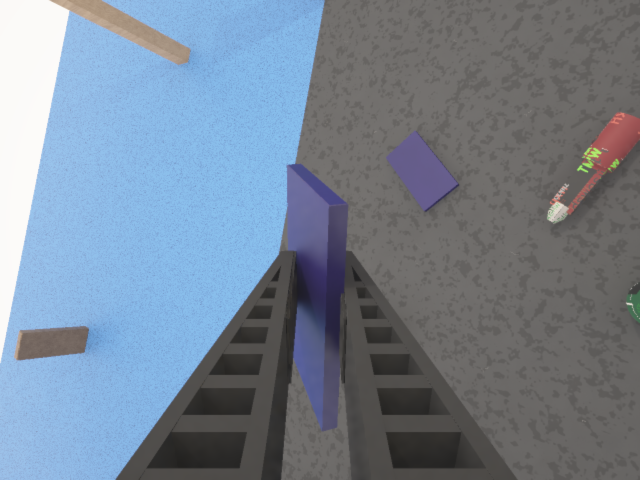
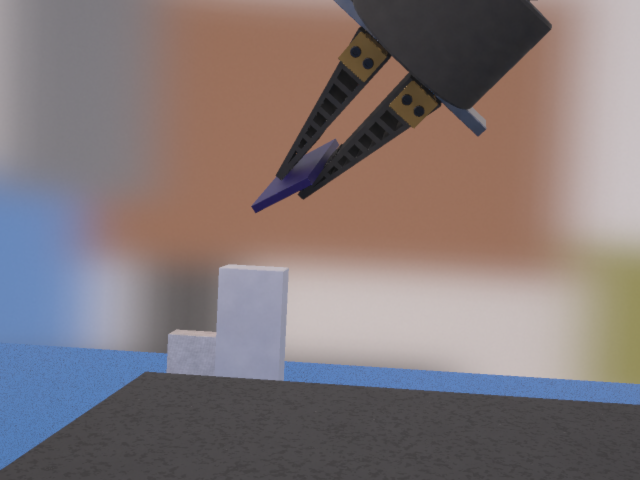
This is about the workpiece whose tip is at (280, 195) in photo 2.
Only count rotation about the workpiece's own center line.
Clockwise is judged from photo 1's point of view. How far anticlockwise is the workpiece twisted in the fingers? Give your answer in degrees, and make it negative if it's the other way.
18
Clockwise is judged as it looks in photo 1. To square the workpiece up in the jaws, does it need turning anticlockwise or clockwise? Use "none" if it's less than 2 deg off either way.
Clockwise
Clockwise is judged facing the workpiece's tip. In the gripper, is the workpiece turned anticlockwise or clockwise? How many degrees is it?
18 deg clockwise
